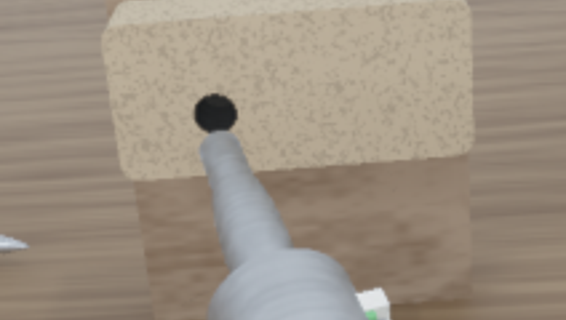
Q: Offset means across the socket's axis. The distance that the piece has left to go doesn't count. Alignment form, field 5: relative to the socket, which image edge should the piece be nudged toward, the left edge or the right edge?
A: Left edge
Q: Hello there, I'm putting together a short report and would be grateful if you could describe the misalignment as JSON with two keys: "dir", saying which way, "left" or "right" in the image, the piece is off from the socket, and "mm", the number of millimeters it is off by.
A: {"dir": "right", "mm": 1.4}
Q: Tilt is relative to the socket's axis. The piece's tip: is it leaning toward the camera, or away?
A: toward
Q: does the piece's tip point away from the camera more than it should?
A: no
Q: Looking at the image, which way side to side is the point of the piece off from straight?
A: Left
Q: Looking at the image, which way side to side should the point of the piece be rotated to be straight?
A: Right
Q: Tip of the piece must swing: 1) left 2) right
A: 2
